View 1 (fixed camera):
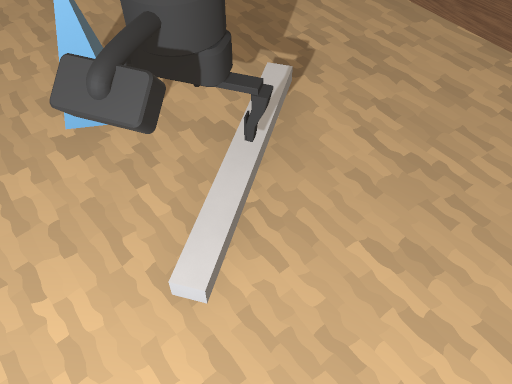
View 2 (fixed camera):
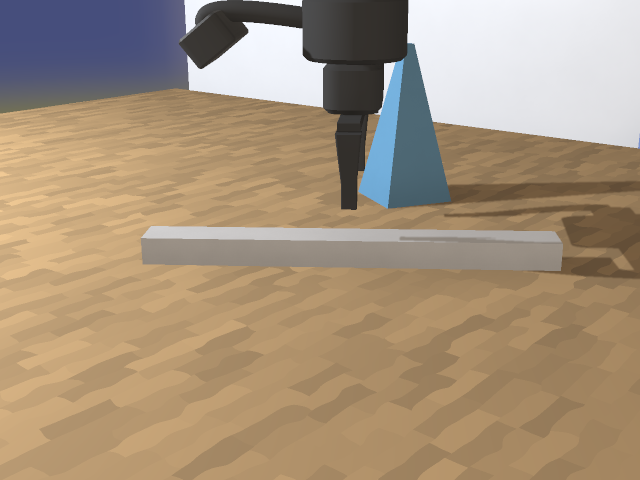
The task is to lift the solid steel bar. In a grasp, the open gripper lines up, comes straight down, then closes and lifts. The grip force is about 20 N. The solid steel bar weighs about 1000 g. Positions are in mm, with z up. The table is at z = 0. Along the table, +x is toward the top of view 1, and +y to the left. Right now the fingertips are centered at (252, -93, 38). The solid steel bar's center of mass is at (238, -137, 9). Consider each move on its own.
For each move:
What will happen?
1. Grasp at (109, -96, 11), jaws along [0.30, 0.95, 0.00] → It swings in the fingers, since they grip too far from its center of mass.
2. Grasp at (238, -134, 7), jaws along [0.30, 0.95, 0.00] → It's held firmly, and lifts cleanly.
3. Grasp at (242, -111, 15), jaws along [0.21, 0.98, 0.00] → It's held firmly, and lifts cleanly.
